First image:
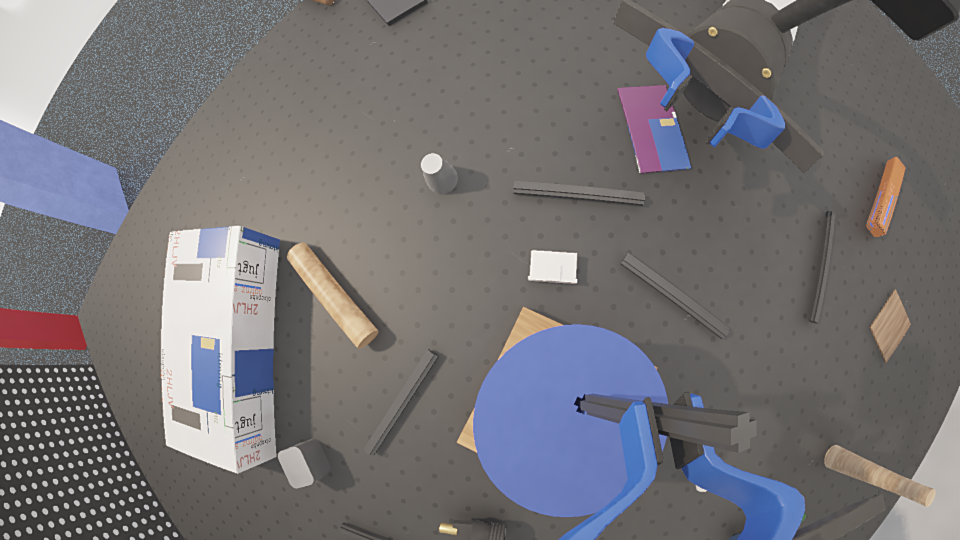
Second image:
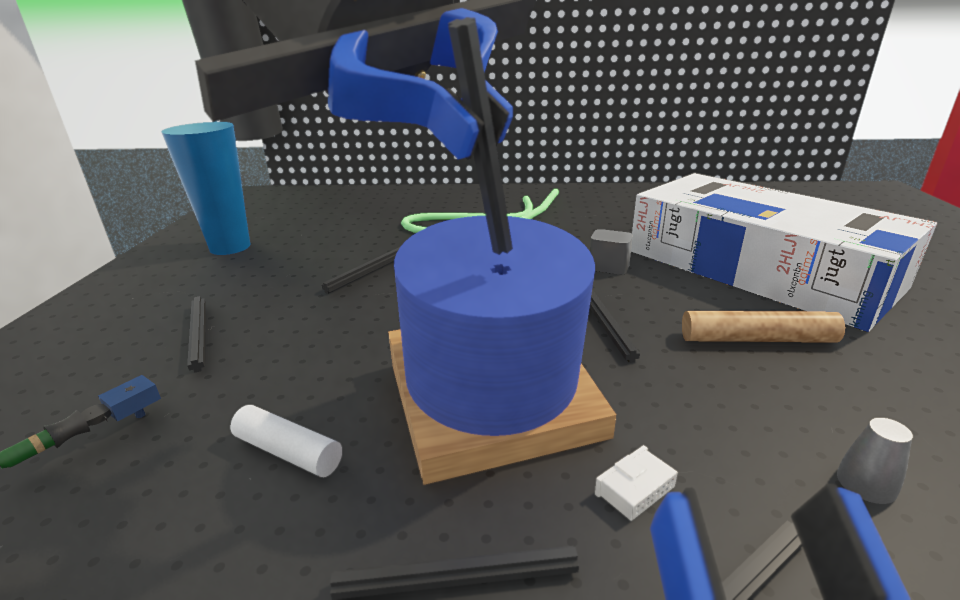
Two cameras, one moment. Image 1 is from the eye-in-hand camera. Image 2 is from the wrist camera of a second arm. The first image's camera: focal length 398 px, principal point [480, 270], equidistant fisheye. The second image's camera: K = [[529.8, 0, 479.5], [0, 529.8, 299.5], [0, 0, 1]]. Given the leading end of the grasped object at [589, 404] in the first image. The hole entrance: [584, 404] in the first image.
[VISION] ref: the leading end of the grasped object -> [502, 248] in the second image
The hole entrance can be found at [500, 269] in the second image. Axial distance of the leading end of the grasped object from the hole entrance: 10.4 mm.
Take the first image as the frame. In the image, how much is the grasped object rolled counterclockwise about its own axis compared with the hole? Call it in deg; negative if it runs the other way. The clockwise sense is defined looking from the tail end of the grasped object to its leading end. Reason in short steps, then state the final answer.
Across its leading end, its midline runs from [589, 394] to [590, 413]
Matched to the hole, that would run from [593, 394] to [585, 413]
So it's rolled about 30° counterclockwise
Answer: 30
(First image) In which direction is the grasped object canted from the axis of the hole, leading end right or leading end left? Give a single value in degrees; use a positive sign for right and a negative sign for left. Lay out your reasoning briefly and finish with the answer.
Leading end at [589, 404]
50 mm back along its center line: [661, 418]
If it were straight, that would be at [621, 422]
The difference has a component of 41.5 px right
At about 3.57 px/mm, that's 41.5 / 3.57 = 11.6 mm
Its tail end leans asin(11.6 / 50) = 13° that way, so its leading end points left
Answer: -13
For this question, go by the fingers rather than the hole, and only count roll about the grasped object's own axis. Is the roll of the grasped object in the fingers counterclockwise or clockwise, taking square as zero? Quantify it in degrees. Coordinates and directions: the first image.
counterclockwise, 3°
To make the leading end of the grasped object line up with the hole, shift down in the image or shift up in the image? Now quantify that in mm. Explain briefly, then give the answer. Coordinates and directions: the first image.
Leading end at [589, 404], hole at [584, 404]
Gap along the axis ≈ 10.4 mm
Pushed straight in, it lands at [585, 401]
Its miss has a component of 2.7 px up in the image
Scale that way ≈ 2.41 px/mm
Offset = 2.7 / 2.41 = 1.1 mm
Answer: down, 1.1 mm
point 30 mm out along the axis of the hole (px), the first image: [597, 413]
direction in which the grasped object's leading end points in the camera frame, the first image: [-0.13, 0.23, 0.96]
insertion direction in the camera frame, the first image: [0.10, 0.23, 0.97]
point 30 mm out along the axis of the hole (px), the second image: [503, 199]
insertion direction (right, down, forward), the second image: [0.00, 0.82, 0.57]
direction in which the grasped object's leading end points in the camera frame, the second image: [0.17, 0.71, 0.68]
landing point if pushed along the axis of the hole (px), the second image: [501, 271]
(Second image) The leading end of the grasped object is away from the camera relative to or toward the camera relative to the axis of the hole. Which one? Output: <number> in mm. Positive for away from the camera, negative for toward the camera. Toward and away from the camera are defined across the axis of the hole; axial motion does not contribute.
-1.2
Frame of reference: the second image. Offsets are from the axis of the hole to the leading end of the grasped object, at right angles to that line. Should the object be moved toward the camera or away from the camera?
away from the camera
